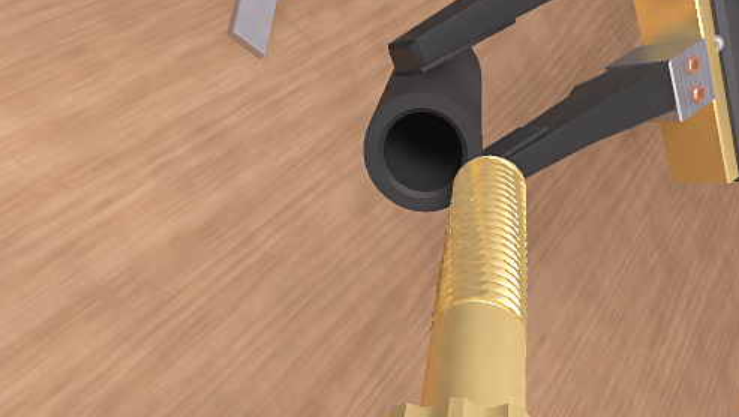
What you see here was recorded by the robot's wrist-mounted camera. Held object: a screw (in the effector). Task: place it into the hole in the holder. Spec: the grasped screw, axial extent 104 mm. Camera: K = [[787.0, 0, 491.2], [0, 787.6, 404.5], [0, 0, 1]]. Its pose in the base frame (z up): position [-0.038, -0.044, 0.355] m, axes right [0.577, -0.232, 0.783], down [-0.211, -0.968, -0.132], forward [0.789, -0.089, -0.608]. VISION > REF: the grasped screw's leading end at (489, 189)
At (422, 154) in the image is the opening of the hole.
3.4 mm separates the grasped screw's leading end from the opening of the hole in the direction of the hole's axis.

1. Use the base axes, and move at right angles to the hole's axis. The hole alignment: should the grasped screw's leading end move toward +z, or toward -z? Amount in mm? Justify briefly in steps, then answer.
Move to the right ≈ -14.6 mm, along [0.61, -0.31, 0.73]
Move away from the viewer ≈ -4.9 mm, along [0.20, -0.83, -0.53]
z: -14.6 × 0.73 + -4.9 × -0.53 = -8.1 mm
Answer: 8.1 mm -z

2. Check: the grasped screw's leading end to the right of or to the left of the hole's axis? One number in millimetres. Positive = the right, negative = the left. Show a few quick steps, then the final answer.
Tip at (489, 189), hole at (422, 154)
Gap along the axis ≈ 3.4 mm
Pushed straight in, it lands at (489, 184)
Its miss has a component of 68.6 px to the right
Scale that way ≈ 4.69 px/mm
Offset = 68.6 / 4.69 = 14.6 mm
Answer: 14.6

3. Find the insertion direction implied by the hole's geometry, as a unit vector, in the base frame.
[0.77, 0.47, -0.44]

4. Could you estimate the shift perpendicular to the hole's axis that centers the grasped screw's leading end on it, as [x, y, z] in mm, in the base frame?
[-9.9, 8.6, -8.1]

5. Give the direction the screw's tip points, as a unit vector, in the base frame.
[0.75, 0.57, -0.34]

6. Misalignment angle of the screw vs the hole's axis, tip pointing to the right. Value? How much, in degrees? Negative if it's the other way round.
2

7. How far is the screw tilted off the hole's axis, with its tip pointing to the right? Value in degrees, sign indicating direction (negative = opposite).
2

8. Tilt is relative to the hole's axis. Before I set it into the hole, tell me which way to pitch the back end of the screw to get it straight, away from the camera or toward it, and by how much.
Toward the camera by 8°

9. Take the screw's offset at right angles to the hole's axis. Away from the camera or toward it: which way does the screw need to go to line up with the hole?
toward

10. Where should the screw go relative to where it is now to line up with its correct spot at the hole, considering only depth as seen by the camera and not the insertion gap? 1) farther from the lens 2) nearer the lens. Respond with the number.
2
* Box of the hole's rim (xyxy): [383, 113, 462, 193]
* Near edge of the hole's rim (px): (425, 113)
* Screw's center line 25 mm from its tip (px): (484, 250)
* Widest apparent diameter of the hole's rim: 82 px
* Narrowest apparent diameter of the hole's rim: 78 px
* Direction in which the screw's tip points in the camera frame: [0.03, -0.67, 0.74]
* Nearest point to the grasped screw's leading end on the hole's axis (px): (422, 159)
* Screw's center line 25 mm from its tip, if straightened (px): (491, 233)
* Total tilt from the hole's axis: 8°
